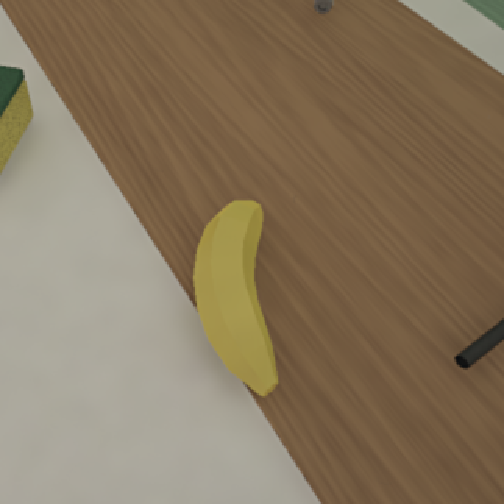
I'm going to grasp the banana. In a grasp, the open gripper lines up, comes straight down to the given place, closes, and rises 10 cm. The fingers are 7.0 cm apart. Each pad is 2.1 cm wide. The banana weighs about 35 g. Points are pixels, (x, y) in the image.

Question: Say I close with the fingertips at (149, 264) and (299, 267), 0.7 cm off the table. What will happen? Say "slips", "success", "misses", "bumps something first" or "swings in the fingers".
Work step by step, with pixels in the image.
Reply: Way in: clear.
The fingers overlap it by 1.6 cm from their tips.
Width at the pads: 3.0 cm
Once gripped, the pads press on it head-on.
Weight: about 35 g
Center of mass: (232, 280), 0.9 cm horizontally from the middle of where it's gripped
The pads can hold that.
Answer: success
